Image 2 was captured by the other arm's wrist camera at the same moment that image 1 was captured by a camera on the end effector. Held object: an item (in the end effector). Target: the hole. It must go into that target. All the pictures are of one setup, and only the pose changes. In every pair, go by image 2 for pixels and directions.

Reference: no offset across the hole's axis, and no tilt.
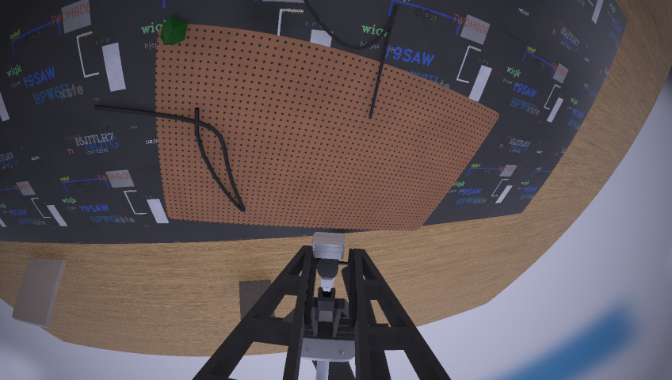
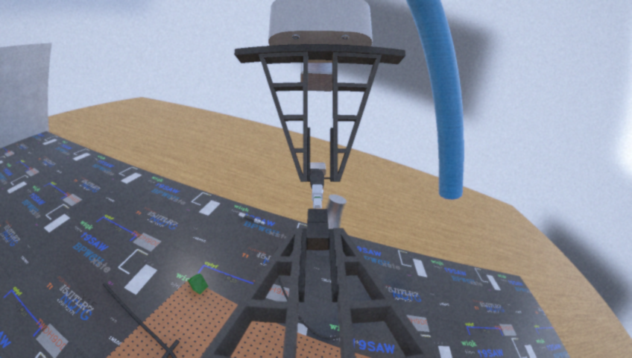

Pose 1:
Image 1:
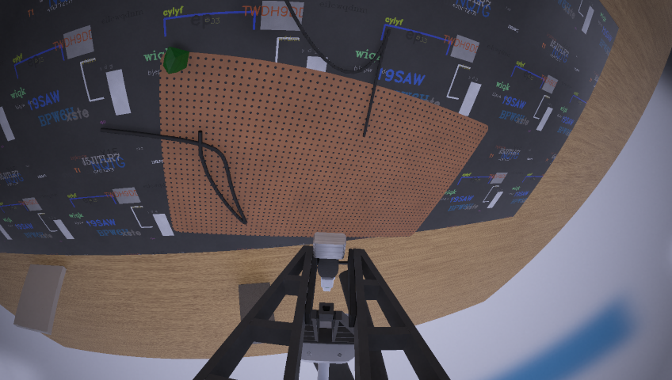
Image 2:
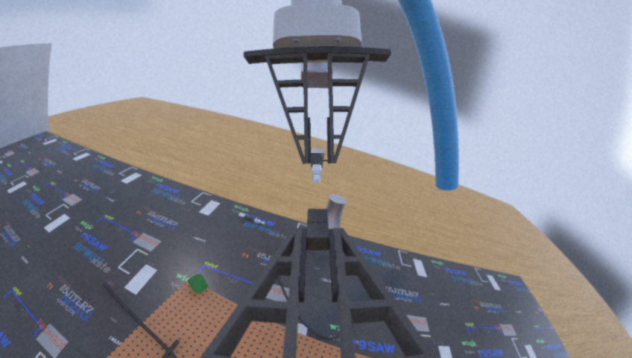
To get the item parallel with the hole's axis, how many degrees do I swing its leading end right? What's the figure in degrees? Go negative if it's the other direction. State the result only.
0
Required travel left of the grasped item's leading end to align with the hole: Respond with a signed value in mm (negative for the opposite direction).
0
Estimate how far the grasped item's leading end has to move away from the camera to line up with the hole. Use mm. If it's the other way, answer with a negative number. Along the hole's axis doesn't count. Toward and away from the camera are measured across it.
0
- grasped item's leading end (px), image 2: x=316, y=181
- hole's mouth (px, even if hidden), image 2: x=317, y=215
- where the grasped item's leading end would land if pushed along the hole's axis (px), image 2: x=317, y=215
